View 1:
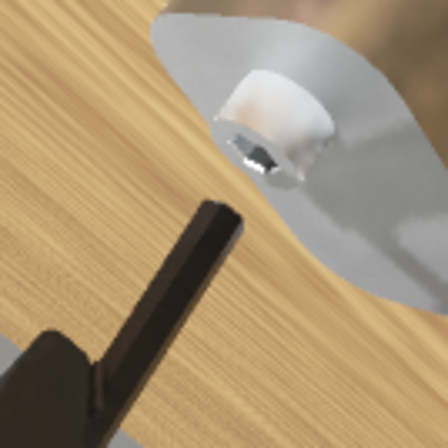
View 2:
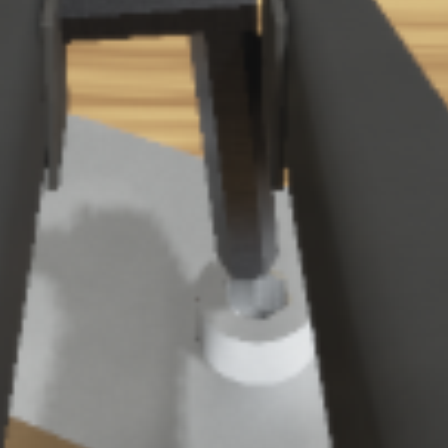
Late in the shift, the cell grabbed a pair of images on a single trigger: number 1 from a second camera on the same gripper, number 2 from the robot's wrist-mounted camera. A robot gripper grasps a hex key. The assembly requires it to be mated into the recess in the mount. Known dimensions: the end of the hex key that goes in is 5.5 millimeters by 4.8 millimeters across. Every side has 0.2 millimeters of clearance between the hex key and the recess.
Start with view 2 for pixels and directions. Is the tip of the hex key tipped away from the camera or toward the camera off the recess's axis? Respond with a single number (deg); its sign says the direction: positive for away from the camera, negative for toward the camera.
3
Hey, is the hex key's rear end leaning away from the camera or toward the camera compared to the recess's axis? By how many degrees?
Toward, 3 deg
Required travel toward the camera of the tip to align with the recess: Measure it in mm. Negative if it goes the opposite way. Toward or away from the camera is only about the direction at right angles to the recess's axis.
-2
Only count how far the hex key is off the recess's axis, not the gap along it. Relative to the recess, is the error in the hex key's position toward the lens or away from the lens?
Toward the lens
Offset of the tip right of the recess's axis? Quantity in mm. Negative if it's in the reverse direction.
-1
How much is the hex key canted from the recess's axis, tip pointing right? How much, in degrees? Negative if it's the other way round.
3
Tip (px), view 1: (225, 212)
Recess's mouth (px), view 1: (253, 155)
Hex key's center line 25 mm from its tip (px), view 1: (99, 409)
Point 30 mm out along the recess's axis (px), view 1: (91, 378)
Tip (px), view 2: (248, 258)
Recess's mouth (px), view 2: (257, 291)
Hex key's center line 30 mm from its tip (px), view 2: (224, 33)
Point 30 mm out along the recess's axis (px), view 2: (252, 69)
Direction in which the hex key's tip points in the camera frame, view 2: [0.13, 0.67, 0.73]
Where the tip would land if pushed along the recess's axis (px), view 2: (249, 308)
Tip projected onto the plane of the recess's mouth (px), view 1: (266, 156)
